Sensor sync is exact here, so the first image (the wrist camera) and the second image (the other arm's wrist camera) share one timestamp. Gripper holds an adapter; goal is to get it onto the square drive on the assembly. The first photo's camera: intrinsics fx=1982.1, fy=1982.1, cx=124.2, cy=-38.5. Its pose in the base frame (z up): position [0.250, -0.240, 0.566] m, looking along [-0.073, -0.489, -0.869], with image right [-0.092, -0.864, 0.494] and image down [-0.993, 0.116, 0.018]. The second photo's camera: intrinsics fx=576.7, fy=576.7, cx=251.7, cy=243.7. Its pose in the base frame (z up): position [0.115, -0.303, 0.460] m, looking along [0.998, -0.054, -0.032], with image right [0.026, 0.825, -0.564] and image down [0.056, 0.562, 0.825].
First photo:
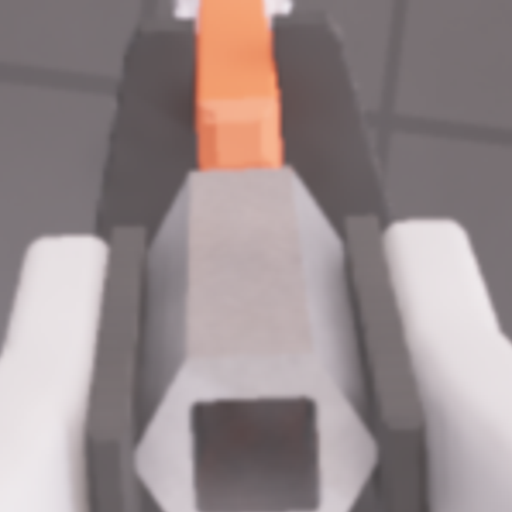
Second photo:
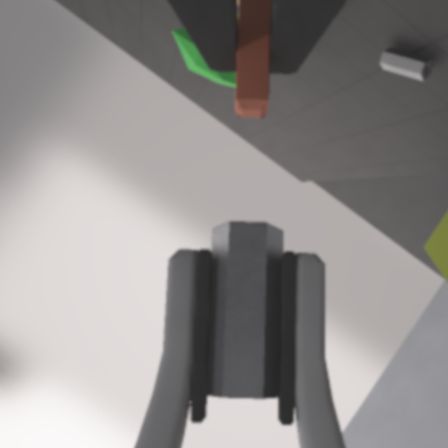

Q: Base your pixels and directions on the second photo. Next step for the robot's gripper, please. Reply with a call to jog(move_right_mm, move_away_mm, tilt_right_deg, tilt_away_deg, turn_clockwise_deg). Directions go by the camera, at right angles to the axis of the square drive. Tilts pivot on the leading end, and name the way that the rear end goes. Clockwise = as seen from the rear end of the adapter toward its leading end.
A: jog(0.0, 0.0, 0, 0, 0)
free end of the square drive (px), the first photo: [239, 143]
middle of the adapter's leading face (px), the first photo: [244, 248]
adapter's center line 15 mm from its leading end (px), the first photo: [249, 340]
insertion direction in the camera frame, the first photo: [0.04, -0.23, 0.97]
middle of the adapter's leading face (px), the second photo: [248, 228]
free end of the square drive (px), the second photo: [251, 113]
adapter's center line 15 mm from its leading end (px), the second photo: [245, 310]
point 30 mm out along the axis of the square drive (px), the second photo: [246, 267]
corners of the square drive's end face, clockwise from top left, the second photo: [238, 107], [265, 108], [264, 119], [238, 118]
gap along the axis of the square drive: 22.7 mm
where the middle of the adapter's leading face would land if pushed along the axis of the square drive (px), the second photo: [251, 113]
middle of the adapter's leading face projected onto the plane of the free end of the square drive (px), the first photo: [239, 143]
